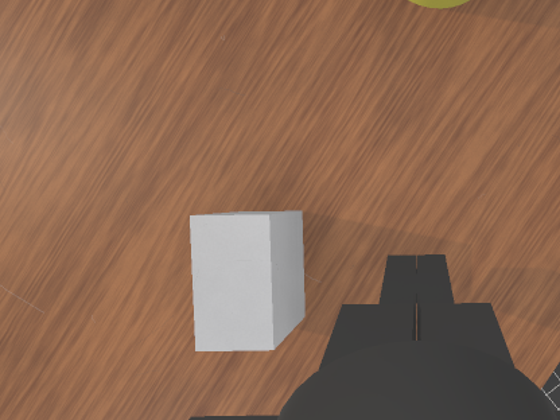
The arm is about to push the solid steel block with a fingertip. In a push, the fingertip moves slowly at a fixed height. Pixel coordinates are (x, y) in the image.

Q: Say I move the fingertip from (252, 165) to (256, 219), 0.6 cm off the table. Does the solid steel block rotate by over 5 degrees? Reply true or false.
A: false
